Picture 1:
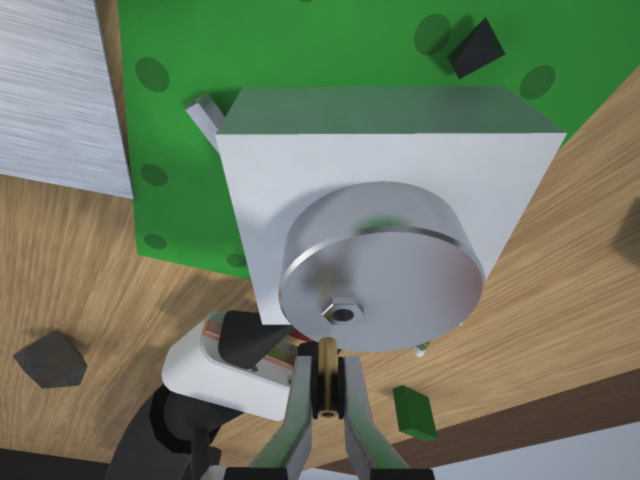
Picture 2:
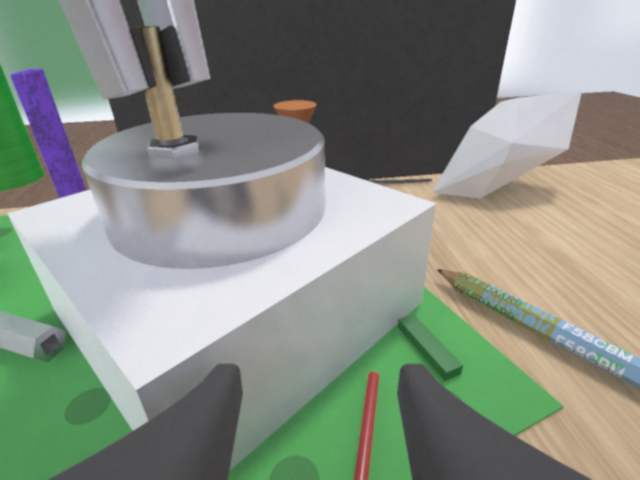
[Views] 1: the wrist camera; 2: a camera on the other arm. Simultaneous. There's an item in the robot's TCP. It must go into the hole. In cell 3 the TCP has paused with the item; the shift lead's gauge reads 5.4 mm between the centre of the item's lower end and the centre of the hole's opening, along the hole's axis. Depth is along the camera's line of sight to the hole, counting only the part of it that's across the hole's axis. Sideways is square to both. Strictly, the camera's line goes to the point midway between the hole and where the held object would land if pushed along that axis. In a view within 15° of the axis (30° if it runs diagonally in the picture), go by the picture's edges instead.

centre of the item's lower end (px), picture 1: (327, 341)
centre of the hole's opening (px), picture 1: (343, 315)
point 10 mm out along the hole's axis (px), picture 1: (344, 336)
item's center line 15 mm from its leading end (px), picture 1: (327, 375)
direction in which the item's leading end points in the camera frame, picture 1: [0.01, -0.67, 0.74]
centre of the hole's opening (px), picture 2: (173, 141)
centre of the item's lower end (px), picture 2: (169, 136)
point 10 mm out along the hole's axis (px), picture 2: (166, 111)
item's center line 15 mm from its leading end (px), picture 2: (157, 84)
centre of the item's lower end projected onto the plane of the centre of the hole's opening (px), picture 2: (173, 153)
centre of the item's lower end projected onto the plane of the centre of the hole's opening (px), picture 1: (327, 331)

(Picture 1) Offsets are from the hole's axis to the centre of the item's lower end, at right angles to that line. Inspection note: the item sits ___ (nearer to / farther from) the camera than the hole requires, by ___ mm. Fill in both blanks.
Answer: Farther from, 12.4 mm

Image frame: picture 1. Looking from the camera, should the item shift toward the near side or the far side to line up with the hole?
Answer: Near side

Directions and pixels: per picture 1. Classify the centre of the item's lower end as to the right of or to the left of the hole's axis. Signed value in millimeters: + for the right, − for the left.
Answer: -7.0
